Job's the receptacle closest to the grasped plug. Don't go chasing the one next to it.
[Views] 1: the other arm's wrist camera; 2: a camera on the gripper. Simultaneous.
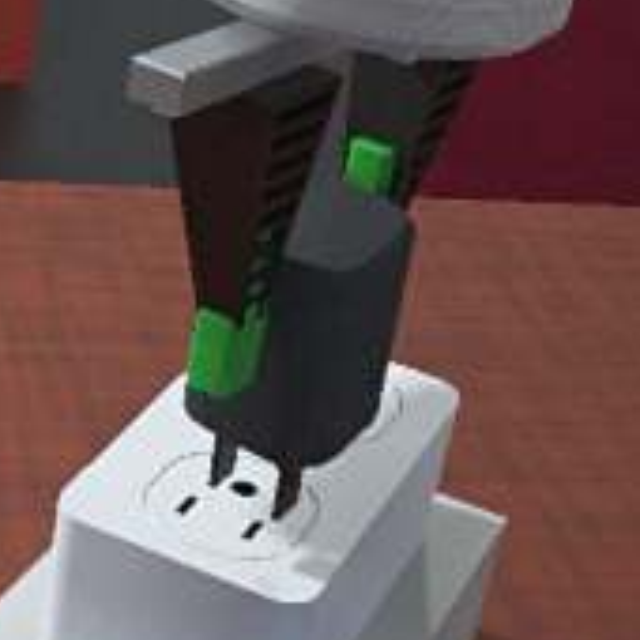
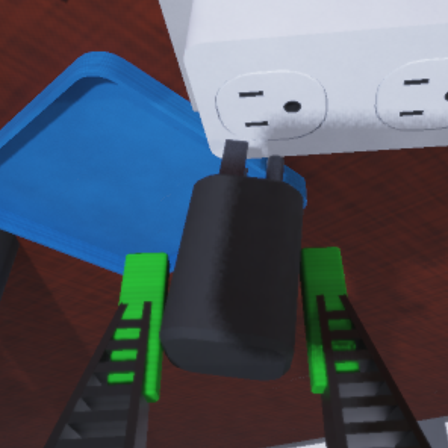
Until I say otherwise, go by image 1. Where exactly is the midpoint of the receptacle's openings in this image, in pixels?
(231, 503)
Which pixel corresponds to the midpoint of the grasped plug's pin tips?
(268, 481)
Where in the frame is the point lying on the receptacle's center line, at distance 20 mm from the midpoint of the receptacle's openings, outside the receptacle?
(249, 409)
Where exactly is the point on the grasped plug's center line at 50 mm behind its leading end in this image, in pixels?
(309, 236)
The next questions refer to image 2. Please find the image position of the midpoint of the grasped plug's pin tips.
(255, 156)
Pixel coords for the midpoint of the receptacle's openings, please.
(271, 108)
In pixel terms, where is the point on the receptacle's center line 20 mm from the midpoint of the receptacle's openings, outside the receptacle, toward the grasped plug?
(272, 165)
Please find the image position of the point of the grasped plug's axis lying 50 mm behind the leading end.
(228, 342)
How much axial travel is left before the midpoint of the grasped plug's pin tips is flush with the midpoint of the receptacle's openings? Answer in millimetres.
11.0 mm
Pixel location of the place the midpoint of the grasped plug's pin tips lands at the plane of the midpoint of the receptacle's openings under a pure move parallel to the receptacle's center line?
(256, 126)
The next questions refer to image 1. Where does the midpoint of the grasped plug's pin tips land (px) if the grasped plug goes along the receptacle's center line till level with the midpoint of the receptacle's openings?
(257, 533)
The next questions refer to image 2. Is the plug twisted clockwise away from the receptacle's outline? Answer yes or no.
Yes
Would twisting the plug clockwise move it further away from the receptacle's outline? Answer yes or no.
Yes
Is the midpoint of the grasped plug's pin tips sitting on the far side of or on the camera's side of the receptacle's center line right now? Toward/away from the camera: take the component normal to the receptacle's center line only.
far side
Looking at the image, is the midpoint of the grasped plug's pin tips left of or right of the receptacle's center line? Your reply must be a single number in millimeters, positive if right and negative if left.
-4.6
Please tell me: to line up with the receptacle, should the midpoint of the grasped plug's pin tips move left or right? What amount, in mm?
right, 4.6 mm
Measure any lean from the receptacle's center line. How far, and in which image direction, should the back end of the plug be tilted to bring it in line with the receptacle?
6° to the right
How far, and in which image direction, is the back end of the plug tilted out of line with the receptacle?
6° to the left
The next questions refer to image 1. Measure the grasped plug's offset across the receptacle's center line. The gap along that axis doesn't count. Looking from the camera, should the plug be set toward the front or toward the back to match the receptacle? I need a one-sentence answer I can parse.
It should be set toward the back.
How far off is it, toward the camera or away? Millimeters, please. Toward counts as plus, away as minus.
+7.5 mm
